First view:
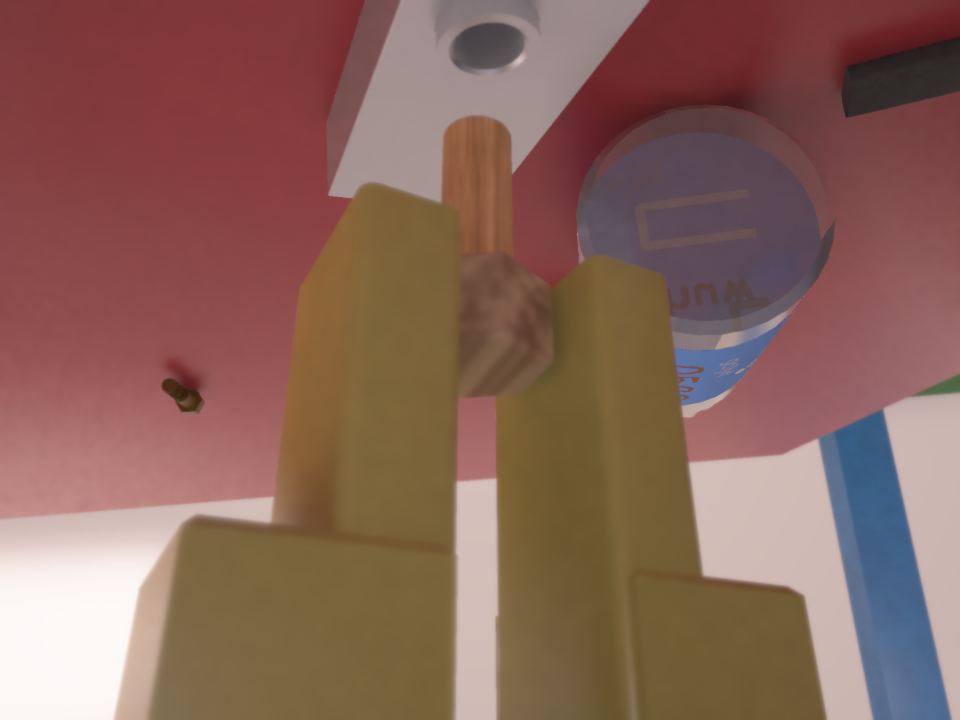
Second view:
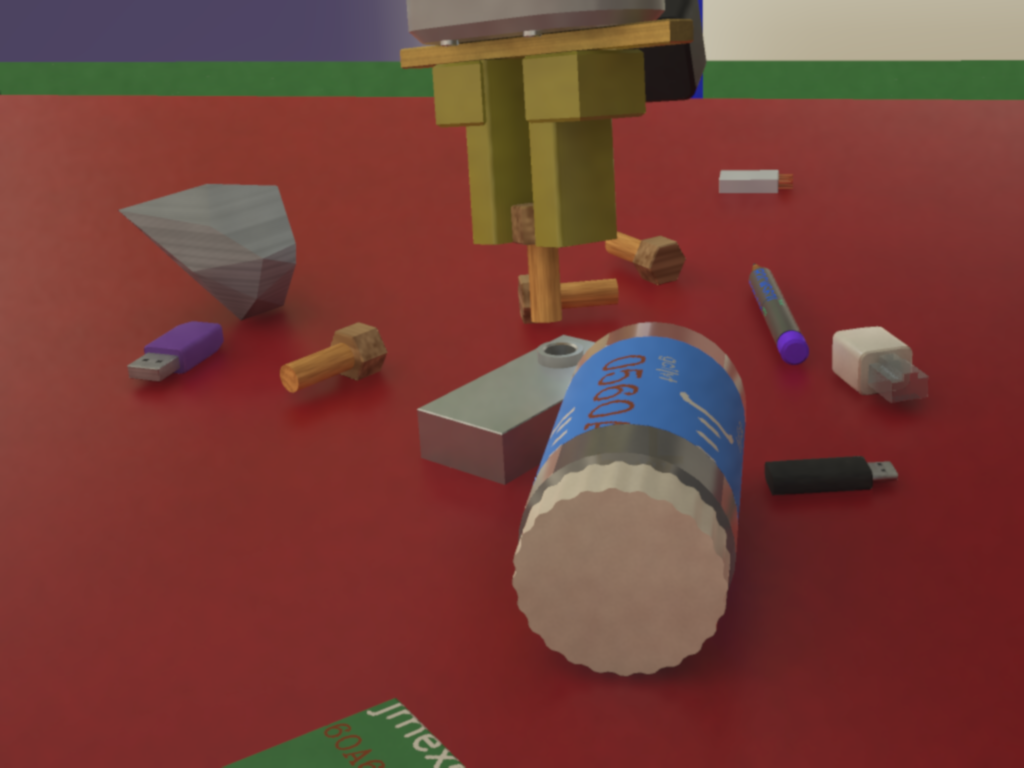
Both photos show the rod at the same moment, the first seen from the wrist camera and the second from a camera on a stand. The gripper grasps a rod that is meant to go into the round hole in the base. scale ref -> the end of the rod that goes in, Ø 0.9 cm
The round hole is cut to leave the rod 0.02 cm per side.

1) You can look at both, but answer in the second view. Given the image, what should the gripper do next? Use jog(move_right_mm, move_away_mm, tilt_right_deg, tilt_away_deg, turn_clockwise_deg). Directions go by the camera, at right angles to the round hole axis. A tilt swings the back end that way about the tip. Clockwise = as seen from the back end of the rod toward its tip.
jog(3.6, 3.3, 1, -12, 0)

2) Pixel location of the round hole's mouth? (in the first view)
(489, 50)

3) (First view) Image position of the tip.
(477, 140)

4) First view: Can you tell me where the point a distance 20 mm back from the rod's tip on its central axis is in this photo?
(476, 267)

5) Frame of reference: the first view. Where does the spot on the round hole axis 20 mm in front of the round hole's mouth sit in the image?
(502, 188)

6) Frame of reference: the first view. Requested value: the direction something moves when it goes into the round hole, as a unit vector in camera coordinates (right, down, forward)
[-0.08, -0.96, 0.27]

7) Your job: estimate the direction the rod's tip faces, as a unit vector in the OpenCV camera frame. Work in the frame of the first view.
[0.00, -0.89, 0.45]

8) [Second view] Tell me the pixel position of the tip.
(546, 320)

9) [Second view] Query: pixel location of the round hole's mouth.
(560, 348)

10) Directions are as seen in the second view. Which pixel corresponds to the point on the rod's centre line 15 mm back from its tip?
(543, 269)

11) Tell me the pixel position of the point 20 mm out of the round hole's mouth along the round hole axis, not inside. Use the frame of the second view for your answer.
(557, 285)

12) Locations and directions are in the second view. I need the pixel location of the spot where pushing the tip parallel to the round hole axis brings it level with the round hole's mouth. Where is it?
(548, 353)

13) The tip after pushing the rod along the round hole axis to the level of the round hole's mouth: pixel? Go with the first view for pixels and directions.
(471, 72)
